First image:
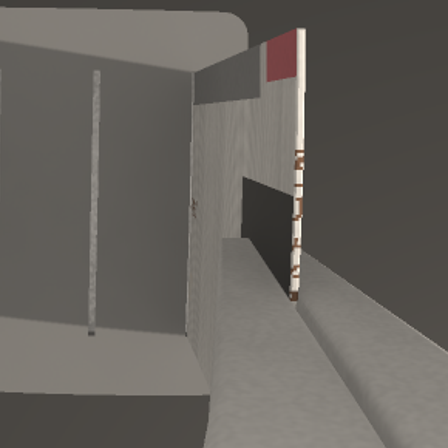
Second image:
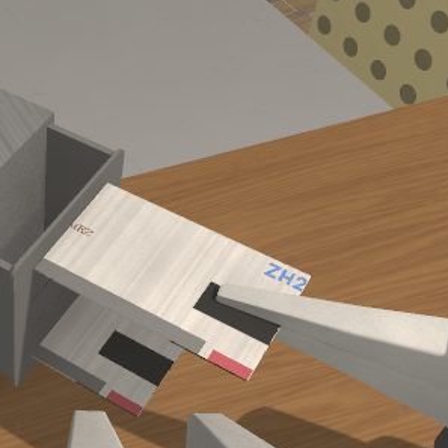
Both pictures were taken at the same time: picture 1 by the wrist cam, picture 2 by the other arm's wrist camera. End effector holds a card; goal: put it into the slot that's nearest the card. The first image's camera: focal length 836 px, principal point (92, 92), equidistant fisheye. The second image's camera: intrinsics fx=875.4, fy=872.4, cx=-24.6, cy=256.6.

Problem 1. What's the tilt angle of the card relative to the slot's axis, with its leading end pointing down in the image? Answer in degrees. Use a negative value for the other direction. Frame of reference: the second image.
0

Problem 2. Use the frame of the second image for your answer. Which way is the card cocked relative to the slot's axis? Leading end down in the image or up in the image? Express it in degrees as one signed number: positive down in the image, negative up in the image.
0

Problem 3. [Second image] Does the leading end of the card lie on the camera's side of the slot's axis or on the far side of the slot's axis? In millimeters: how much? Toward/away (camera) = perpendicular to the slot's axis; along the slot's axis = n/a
0 mm

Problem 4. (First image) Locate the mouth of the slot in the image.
(192, 206)

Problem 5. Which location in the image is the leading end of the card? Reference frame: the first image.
(193, 206)

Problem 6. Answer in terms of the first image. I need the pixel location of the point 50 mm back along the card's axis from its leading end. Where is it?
(234, 243)

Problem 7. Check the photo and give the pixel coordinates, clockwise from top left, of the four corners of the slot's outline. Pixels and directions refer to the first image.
(192, 76), (198, 76), (191, 332), (185, 332)

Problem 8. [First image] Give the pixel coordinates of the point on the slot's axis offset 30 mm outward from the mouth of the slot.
(214, 225)

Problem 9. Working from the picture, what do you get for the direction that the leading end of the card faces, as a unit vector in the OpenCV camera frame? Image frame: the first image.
[0.00, 0.03, 1.00]

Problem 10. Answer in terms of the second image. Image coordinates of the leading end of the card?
(71, 224)

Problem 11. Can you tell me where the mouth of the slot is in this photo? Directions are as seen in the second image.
(71, 224)

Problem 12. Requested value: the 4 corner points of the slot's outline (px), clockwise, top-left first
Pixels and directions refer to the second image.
(106, 183), (105, 185), (34, 268), (34, 266)

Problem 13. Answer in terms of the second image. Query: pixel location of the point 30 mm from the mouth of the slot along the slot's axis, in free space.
(139, 257)

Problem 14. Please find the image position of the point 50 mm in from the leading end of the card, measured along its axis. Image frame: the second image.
(187, 281)

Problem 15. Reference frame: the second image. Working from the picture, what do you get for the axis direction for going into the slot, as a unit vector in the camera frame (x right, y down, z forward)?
[-0.81, -0.44, 0.40]

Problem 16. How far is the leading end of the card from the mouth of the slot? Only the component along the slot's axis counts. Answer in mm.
0 mm

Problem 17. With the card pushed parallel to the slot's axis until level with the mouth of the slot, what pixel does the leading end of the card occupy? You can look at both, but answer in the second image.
(71, 224)

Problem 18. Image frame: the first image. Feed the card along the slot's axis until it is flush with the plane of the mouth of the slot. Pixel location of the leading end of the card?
(193, 206)
